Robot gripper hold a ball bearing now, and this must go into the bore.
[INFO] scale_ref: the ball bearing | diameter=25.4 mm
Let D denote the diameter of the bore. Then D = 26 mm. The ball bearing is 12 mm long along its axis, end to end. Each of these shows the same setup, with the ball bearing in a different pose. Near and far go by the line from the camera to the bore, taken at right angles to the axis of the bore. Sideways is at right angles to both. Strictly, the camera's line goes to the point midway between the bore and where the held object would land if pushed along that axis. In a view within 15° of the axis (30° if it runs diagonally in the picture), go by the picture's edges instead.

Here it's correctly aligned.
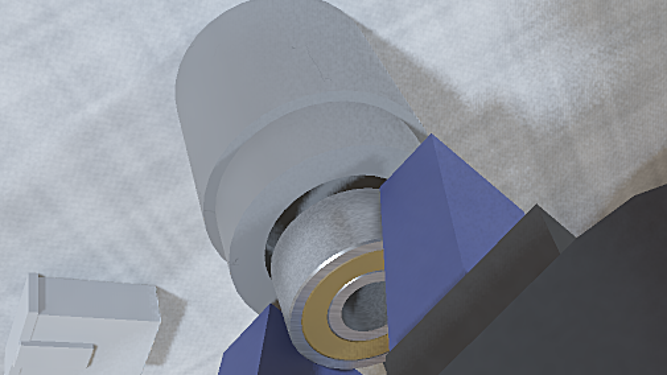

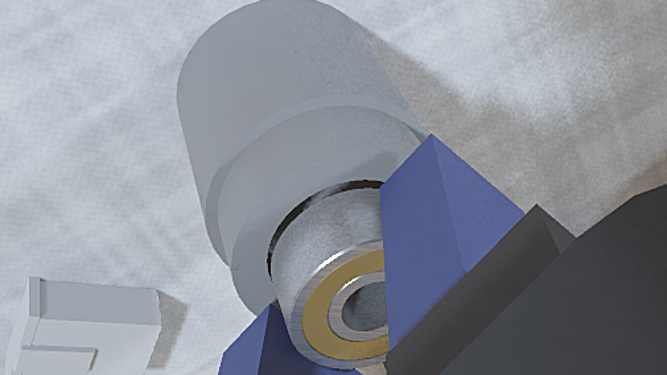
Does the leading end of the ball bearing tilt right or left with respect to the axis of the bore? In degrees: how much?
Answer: 0°
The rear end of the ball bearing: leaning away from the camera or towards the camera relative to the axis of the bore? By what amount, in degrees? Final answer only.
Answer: 0°
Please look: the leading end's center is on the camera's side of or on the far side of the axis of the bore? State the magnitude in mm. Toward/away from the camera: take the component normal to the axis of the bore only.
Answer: camera's side, 0.2 mm

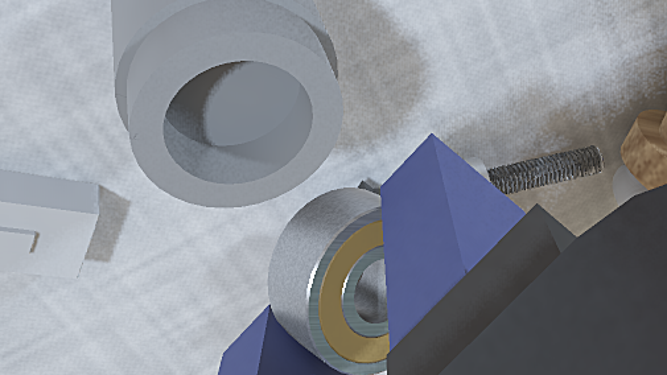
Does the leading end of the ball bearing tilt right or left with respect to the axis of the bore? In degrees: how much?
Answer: left, 23°
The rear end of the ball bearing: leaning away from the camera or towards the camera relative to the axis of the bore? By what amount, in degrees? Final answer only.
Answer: towards, 18°
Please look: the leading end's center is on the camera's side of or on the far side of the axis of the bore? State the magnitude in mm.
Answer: far side, 12.2 mm

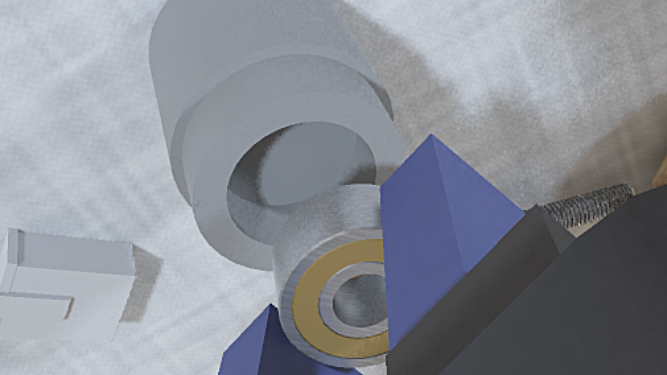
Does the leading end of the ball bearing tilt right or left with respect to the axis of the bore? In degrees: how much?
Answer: right, 6°
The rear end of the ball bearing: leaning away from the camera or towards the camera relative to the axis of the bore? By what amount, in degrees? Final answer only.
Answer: towards, 8°
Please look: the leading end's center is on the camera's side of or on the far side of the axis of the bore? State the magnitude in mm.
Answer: far side, 4.1 mm

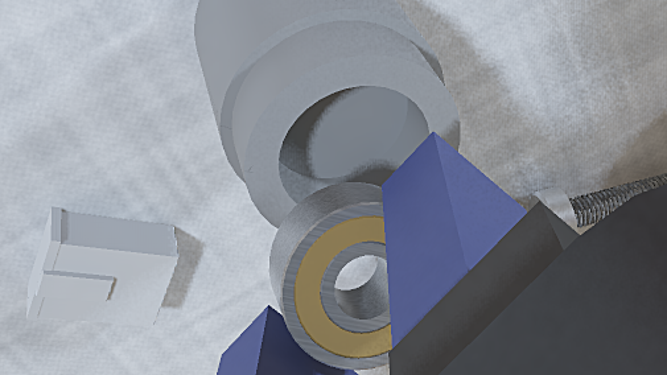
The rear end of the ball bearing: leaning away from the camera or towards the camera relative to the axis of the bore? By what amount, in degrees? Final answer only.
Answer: towards, 21°
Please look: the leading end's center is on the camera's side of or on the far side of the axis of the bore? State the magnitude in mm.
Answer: far side, 9.4 mm

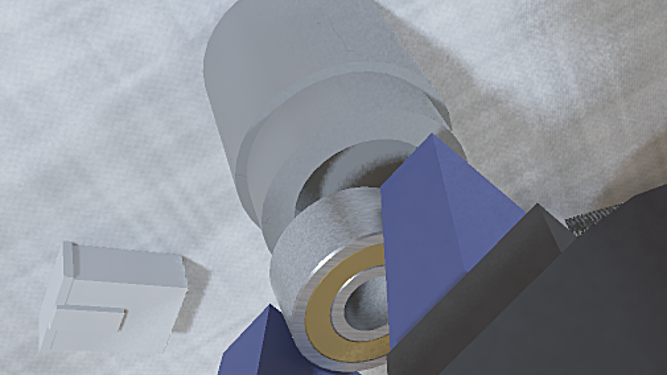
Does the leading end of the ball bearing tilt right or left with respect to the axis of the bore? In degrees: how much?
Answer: left, 5°
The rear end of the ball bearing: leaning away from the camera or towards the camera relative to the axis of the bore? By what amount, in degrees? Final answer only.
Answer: towards, 3°
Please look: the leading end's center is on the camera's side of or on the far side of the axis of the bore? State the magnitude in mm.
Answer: camera's side, 2.6 mm

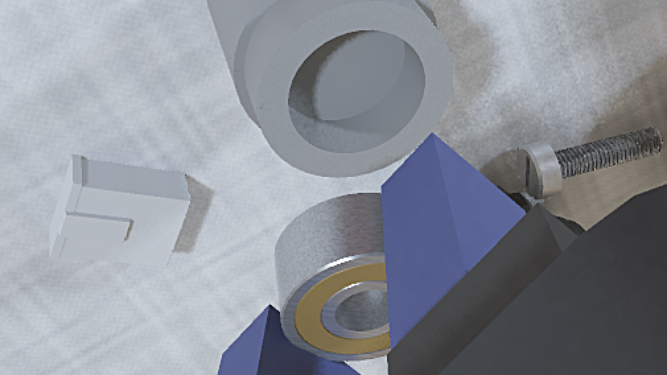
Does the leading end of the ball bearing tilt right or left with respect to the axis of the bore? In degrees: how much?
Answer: right, 10°
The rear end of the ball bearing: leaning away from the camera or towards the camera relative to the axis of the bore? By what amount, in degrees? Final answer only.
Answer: away, 5°
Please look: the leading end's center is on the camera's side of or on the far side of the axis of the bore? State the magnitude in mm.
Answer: far side, 5.8 mm

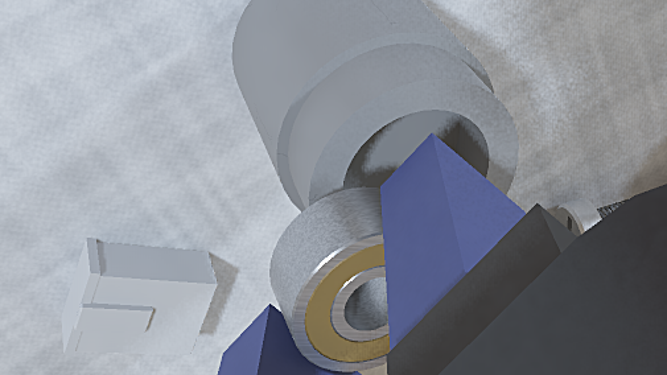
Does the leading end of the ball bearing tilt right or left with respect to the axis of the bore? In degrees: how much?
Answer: left, 3°
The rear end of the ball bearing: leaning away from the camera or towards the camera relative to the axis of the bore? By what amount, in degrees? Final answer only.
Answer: towards, 1°
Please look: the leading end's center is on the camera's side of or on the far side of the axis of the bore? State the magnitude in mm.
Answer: far side, 0.8 mm
